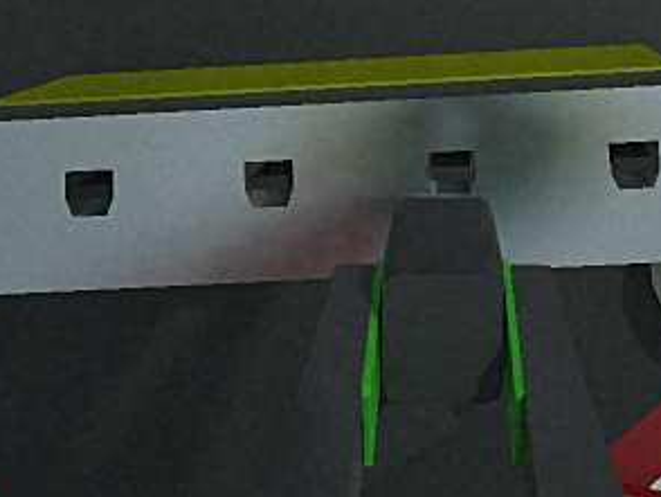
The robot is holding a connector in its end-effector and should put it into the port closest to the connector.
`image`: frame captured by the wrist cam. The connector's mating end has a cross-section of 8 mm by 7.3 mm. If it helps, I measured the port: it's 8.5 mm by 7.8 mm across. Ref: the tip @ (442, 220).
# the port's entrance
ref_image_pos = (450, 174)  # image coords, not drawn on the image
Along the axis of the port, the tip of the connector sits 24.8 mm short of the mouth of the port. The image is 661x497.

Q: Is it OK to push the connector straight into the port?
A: Not yet. Swing the connector's rear end 2 deg down in the image, pivoting on its tip. Roll it 3 deg counterclockwise, as seen from its rear end. Shift the connector 0.6 mm right. Then slide it straight in.

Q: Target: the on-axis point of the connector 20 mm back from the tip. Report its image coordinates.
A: (442, 268)

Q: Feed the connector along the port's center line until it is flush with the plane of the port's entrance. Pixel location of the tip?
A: (447, 173)

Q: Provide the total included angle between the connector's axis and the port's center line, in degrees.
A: 3
